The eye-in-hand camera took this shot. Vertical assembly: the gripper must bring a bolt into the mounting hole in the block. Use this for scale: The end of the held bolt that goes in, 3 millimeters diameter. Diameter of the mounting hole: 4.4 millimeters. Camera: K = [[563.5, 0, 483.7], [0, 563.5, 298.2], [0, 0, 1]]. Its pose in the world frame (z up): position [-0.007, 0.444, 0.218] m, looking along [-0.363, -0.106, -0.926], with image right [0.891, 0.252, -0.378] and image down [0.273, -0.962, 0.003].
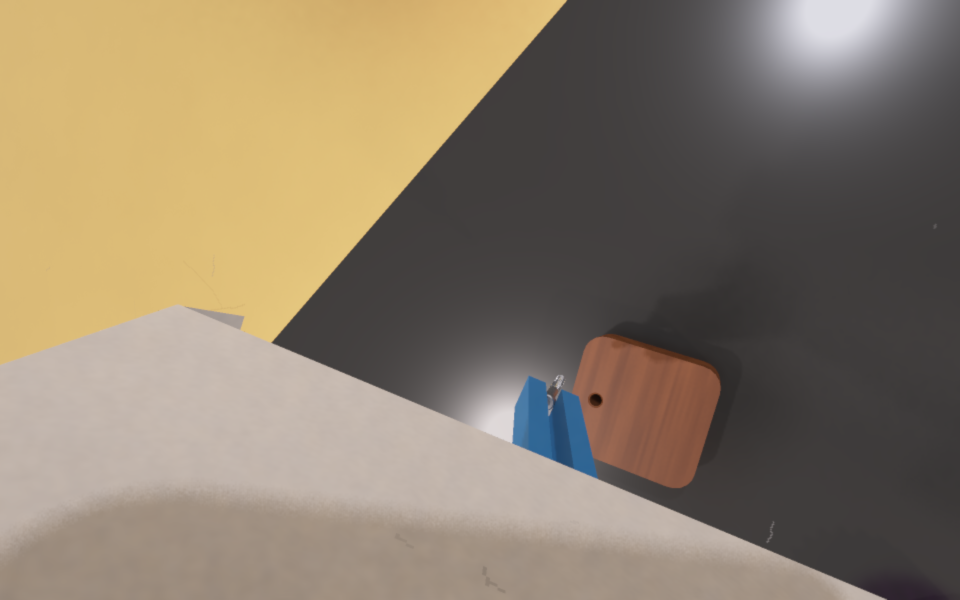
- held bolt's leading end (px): (560, 379)
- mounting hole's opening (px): (595, 400)
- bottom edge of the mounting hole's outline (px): (595, 406)
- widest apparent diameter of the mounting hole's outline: 13 px
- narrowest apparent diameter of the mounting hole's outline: 12 px
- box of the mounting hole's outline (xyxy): [589, 394, 601, 406]
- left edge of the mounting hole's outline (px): (589, 399)
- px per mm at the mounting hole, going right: 2.8
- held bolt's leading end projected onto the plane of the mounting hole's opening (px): (581, 368)
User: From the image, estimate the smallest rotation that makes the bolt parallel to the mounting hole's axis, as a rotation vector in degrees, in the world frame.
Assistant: [-7, -6, 0]
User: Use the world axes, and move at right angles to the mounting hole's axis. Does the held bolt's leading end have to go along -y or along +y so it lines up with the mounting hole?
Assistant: -y
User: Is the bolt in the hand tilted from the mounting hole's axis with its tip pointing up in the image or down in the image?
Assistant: up
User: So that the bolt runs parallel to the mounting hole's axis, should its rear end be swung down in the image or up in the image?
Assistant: up
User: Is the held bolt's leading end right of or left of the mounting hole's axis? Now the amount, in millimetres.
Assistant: 5 mm left
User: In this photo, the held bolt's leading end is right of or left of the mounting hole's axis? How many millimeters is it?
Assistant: 5 mm left
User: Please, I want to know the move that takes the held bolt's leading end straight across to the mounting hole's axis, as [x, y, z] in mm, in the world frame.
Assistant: [7.9, -9.4, 0.0]
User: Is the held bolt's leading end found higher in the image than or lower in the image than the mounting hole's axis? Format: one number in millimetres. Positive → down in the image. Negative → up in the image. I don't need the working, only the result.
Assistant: -11
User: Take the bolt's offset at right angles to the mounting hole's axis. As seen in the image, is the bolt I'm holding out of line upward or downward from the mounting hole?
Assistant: upward
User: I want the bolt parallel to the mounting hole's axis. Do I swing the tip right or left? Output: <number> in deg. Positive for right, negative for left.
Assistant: 4
